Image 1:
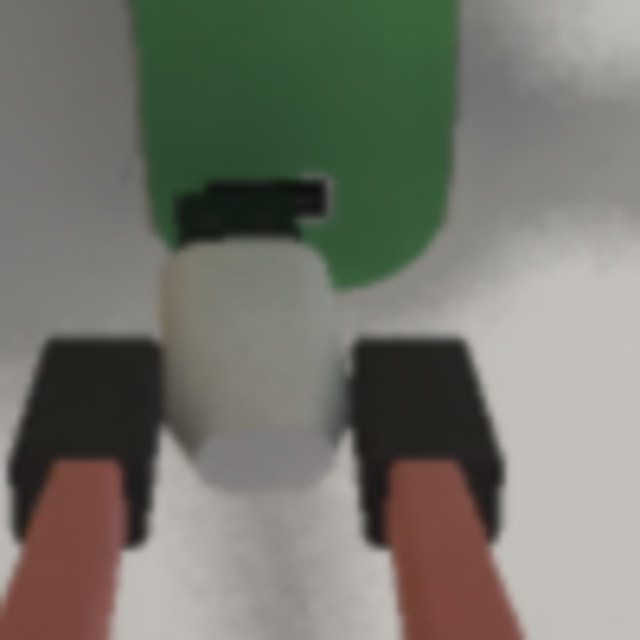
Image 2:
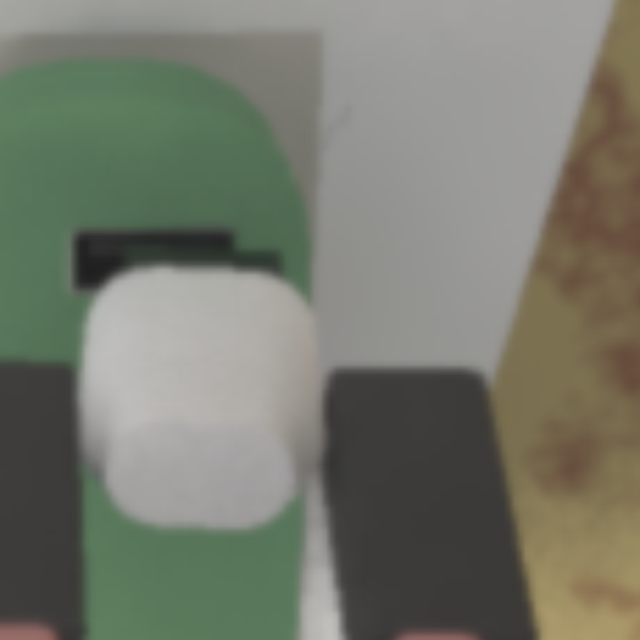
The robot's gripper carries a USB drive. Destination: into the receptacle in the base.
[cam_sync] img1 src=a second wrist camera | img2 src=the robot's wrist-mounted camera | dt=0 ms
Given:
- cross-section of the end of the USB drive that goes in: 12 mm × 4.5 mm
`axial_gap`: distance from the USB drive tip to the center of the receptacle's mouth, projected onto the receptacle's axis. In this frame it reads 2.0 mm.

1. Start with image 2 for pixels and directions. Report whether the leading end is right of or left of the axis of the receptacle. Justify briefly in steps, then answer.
Leading end at (201, 274), receptacle at (152, 260)
Gap along the axis ≈ 2.0 mm
Pushed straight in, it lands at (199, 266)
Its miss has a component of 43.9 px right
Scale that way ≈ 13.09 px/mm
Offset = 43.9 / 13.09 = 3.4 mm
=> right
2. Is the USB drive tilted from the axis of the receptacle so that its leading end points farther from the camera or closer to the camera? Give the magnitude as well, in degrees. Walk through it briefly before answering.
If it were straight, the USB drive would be seen about 18° from end-on
It's seen about 20° from end-on
Its back end leans 20 - 18 = 2° farther from the camera, so its leading end points closer to the camera
=> 2° closer
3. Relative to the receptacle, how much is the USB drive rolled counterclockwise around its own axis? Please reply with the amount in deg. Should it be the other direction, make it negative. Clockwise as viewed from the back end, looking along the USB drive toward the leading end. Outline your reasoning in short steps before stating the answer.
Across its leading end, its midline runs from (122, 271) to (280, 278)
Matched to the receptacle, that would run from (122, 273) to (280, 275)
So it's rolled about 2° clockwise
=> -2
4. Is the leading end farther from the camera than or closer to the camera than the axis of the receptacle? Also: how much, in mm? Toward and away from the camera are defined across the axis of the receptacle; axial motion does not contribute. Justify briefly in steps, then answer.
Image 2: leading end at (201, 274), receptacle at (152, 260)
Image 1: leading end at (233, 208), receptacle at (268, 199)
Let g be the gap along the axis, d the offset away from image 2's camera, and s the offset to the right in image 2
s ≈ 3.4 mm
In image 2 it looks 1.8 mm out along the axis: 0.31 g + 0.95 d - 0.02 s = 1.8
In image 1 it looks 0.9 mm out along the axis: 0.61 g - 0.77 d + 0.2 s = 0.9
Solving: g = 2.0 mm, d = 1.3 mm
=> 1.3 mm farther
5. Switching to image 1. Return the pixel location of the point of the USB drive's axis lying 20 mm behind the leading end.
(248, 333)
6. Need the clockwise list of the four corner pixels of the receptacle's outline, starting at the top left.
(207, 182), (328, 179), (329, 216), (209, 219)
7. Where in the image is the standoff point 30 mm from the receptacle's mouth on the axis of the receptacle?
(270, 404)
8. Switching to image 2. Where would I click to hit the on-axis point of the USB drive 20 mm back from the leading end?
(200, 374)
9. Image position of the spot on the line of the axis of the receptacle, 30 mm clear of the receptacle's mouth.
(181, 396)
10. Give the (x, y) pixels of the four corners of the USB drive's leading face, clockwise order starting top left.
(123, 243), (282, 250), (279, 305), (121, 298)
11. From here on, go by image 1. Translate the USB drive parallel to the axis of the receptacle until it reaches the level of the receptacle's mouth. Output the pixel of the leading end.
(233, 196)
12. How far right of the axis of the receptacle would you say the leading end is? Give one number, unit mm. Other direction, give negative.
-3.6
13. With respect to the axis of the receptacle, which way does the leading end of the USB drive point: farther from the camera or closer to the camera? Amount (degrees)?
3° farther
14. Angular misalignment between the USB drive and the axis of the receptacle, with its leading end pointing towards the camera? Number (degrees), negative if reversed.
-3
